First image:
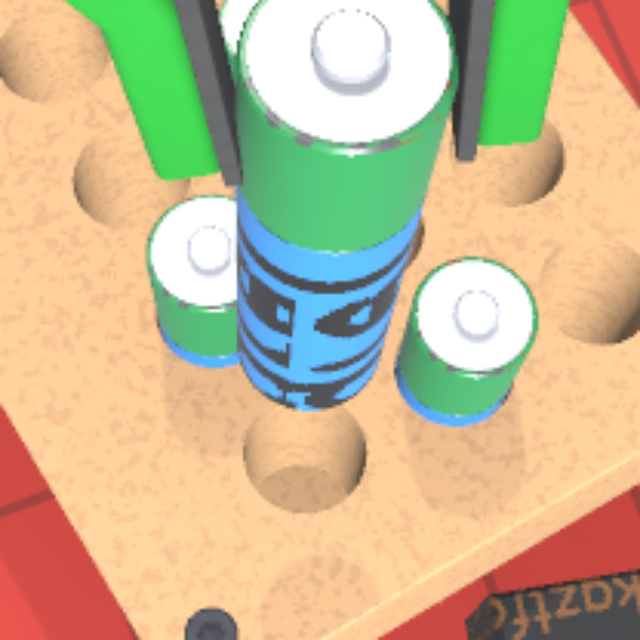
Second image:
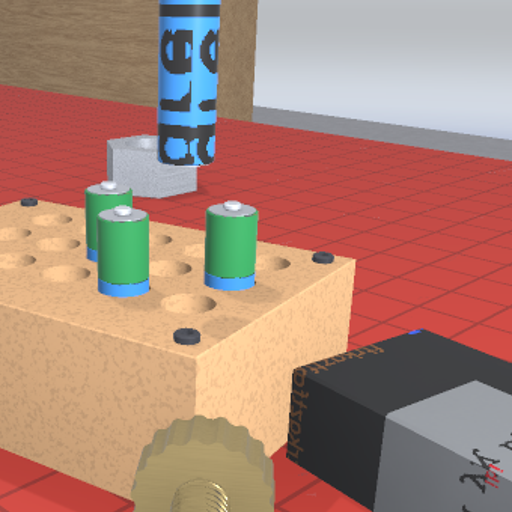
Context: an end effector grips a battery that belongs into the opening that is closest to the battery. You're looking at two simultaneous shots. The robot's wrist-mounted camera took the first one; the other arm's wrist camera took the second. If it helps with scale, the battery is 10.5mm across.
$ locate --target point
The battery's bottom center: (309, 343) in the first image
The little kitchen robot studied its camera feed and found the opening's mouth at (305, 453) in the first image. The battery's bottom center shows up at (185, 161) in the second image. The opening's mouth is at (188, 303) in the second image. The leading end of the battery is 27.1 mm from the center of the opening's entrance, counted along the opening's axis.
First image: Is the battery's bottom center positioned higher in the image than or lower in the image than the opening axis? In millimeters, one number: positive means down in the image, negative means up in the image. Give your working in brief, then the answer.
Bottom at (309, 343), opening at (305, 453)
Gap along the axis ≈ 27.1 mm
Pushed straight in, it lands at (302, 433)
Its miss has a component of 19.6 px up in the image
Scale that way ≈ 10.87 px/mm
Offset = 19.6 / 10.87 = 1.8 mm
Answer: -1.8
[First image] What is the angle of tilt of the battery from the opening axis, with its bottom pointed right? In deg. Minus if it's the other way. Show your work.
Bottom at (309, 343)
30 mm back along its center line: (332, 173)
If it were straight, that would be at (321, 182)
The difference has a component of 10.4 px right
At about 18.39 px/mm, that's 10.4 / 18.39 = 0.6 mm
Its upper end leans asin(0.6 / 30) = 1° that way, so its bottom points left
Answer: -1
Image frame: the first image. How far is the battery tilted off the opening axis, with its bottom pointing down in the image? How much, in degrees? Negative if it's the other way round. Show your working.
Bottom at (309, 343)
30 mm back along its center line: (332, 173)
If it were straight, that would be at (321, 182)
The difference has a component of 9.3 px up in the image
At about 16.53 px/mm, that's 9.3 / 16.53 = 0.6 mm
Its upper end leans asin(0.6 / 30) = 1° that way, so its bottom points down in the image
Answer: +1
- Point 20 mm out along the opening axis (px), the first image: (310, 393)
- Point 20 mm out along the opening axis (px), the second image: (190, 202)
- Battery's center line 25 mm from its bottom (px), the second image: (189, 15)
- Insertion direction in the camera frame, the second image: [0.00, 0.91, 0.41]
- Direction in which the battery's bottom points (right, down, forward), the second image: [-0.01, 0.92, 0.39]
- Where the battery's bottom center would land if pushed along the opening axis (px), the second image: (183, 300)
